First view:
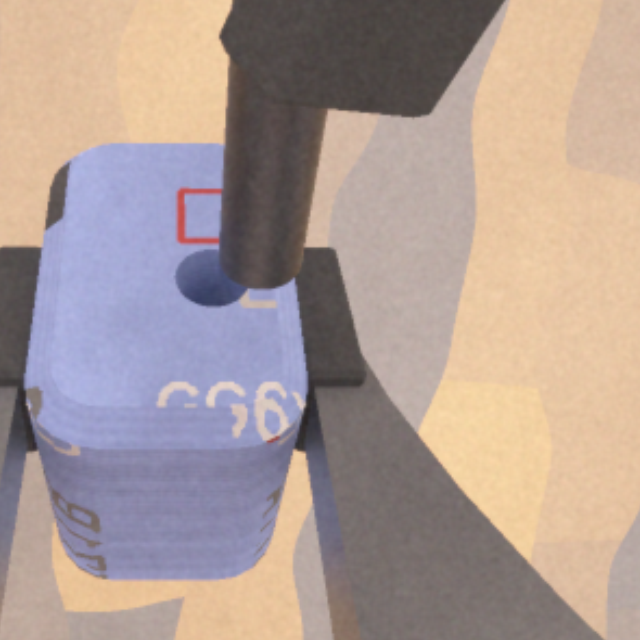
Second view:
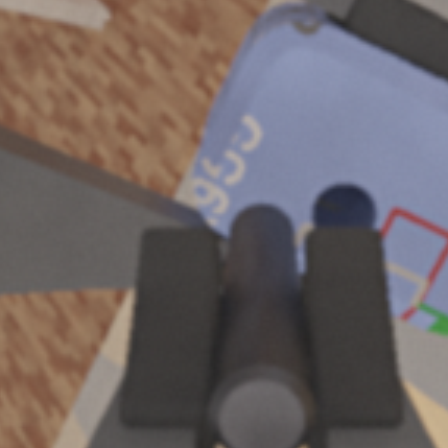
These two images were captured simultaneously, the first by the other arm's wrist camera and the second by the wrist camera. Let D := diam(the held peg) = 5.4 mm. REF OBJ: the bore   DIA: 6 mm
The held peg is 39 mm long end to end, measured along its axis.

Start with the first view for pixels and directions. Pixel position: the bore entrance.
(212, 277)
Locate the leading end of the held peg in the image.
(259, 263)
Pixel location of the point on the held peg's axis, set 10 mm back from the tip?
(272, 148)
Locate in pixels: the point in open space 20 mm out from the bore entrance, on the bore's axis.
(226, 70)
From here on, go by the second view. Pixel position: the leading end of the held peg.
(262, 233)
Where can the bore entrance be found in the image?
(344, 215)
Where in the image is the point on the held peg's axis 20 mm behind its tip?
(261, 306)
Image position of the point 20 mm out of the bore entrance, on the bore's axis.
(361, 280)
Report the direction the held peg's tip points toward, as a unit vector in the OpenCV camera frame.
[-0.01, -0.25, 0.97]
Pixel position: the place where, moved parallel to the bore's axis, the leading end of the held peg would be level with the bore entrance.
(262, 205)
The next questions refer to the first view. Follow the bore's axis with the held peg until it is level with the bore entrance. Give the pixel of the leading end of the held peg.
(247, 349)
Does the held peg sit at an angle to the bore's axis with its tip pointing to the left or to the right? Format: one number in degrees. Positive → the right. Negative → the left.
1
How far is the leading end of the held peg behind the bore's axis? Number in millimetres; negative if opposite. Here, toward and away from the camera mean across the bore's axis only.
-6.7
